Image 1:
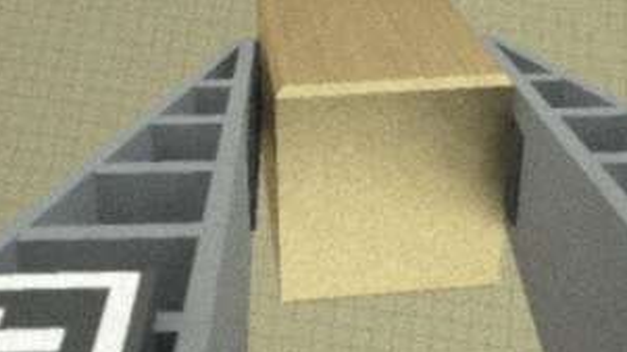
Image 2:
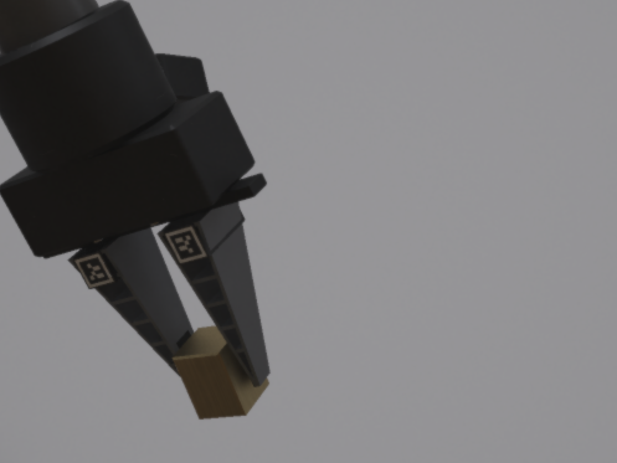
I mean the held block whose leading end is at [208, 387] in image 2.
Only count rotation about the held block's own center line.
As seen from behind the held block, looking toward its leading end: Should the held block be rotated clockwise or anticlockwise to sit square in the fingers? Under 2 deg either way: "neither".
Clockwise

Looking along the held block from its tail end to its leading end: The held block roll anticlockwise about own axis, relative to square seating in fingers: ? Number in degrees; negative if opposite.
5.3
